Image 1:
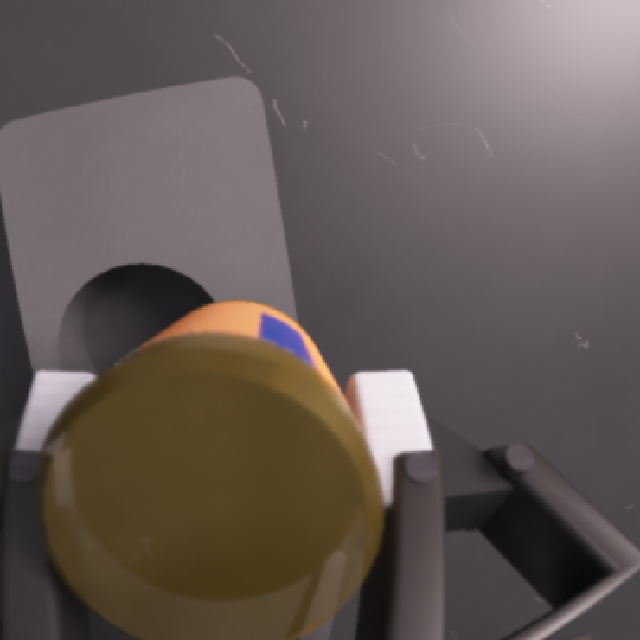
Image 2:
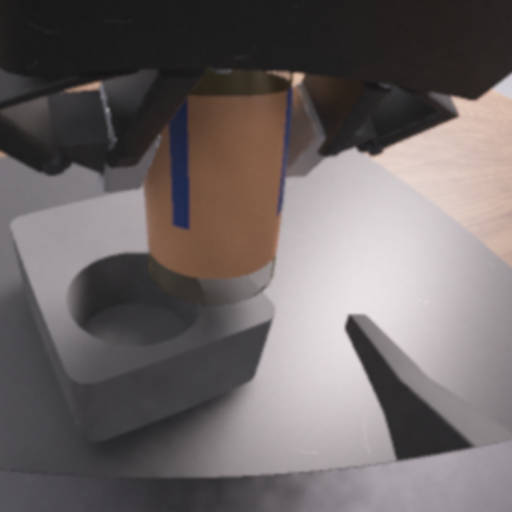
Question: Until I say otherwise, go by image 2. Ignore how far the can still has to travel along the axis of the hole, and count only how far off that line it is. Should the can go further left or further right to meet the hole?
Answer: left
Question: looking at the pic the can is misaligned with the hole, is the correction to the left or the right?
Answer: to the left
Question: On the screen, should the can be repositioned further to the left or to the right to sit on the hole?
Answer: It should be repositioned further to the left.
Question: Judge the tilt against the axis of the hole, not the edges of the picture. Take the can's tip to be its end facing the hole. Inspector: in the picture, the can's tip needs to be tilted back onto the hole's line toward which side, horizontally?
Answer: Left
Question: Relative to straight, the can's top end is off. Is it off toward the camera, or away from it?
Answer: away
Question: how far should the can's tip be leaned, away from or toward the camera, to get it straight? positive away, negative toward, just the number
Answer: +3°
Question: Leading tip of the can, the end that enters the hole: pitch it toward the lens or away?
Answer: Away
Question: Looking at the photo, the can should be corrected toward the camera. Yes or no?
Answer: Yes
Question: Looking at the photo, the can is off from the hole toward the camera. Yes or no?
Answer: No
